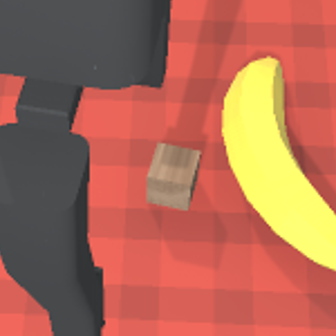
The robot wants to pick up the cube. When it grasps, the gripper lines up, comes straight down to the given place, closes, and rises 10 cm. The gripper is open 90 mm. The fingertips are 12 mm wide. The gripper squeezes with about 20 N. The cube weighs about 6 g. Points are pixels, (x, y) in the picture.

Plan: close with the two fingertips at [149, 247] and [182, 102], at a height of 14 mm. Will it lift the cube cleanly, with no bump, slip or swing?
Yes.
